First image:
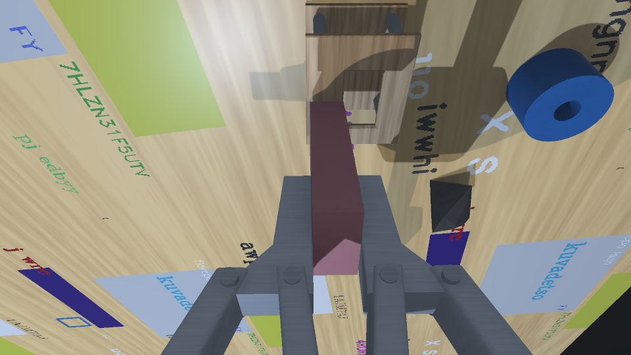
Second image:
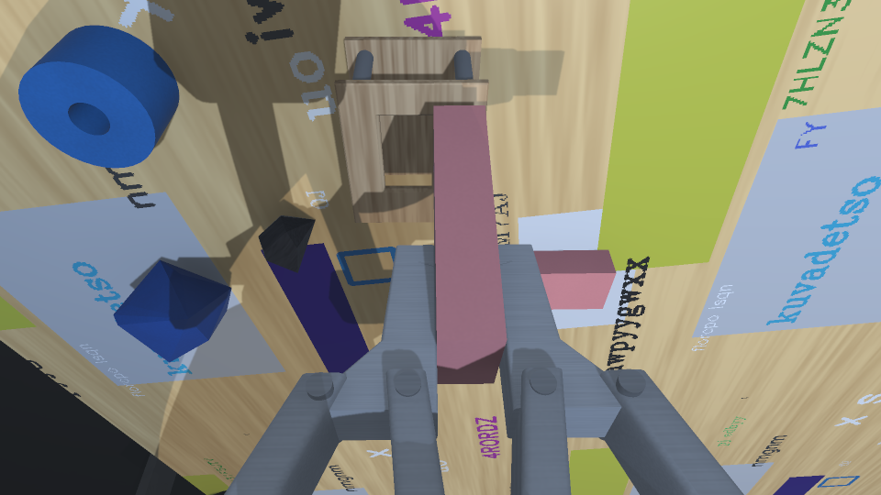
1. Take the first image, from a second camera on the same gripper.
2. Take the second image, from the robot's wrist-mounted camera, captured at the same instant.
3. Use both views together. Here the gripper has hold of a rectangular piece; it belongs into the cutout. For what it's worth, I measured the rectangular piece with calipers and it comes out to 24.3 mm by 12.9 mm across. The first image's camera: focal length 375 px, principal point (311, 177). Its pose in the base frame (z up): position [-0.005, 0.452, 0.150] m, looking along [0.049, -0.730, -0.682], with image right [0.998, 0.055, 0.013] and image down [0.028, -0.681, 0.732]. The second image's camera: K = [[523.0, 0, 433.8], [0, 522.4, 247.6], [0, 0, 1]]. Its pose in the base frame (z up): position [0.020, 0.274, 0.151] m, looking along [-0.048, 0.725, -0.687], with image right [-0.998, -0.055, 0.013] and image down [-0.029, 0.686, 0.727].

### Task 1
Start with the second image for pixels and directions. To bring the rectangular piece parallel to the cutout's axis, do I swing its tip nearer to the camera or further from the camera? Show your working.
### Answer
Tip at (457, 140)
50 mm back along its center line: (465, 307)
If it were straight, that would be at (467, 284)
The difference has a component of 25.8 px further from the camera
At about 2.95 px/mm, that's 25.8 / 2.95 = 8.7 mm
Its back end leans asin(8.7 / 50) = 10° that way, so its tip points nearer to the camera
Answer: further

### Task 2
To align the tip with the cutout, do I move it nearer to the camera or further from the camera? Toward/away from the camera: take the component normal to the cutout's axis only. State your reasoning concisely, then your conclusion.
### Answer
The second image: tip at (457, 140), cutout at (407, 156)
The first image: tip at (326, 129), cutout at (361, 101)
Let g be the gap along the axis, d the offset away from the second image's camera, and s the offset to the right in the second image
s ≈ 14.1 mm
In the second image it looks -4.8 mm out along the axis: 0.6 g + 0.8 d - 0.06 s = -4.8
In the first image it looks 8.0 mm out along the axis: 0.59 g - 0.78 d - 0.19 s = 8.0
Solving: g = 5.8 mm, d = -9.3 mm
Answer: further

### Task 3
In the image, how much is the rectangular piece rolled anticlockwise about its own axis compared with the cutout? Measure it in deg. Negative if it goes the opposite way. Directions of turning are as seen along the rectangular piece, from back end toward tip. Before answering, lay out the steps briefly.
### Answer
Across its tip, its midline runs from (433, 140) to (481, 140)
Matched to the cutout, that would run from (433, 140) to (481, 140)
So it's rolled about 0°
Answer: 0

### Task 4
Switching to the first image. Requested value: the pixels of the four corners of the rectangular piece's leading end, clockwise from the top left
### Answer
(309, 101), (343, 101), (340, 154), (310, 154)

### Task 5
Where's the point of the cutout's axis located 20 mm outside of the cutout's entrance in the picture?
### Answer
(367, 134)

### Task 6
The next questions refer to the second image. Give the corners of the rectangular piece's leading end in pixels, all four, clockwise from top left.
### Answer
(433, 105), (485, 105), (478, 170), (433, 171)

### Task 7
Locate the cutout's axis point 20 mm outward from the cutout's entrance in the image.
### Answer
(405, 202)

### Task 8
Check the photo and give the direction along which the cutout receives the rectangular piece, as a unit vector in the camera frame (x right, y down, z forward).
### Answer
[-0.01, -0.73, 0.69]

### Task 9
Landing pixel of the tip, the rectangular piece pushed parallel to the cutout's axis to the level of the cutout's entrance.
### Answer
(456, 128)

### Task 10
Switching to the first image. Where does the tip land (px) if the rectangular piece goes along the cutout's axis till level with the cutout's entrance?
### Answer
(325, 120)
